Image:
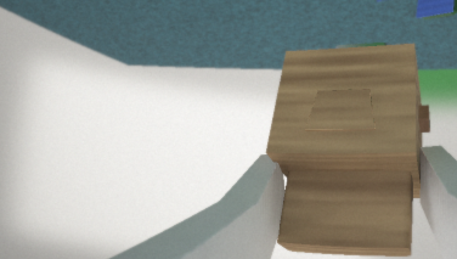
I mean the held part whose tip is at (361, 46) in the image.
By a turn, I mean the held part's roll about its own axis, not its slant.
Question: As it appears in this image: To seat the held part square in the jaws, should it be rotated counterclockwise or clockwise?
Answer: Clockwise
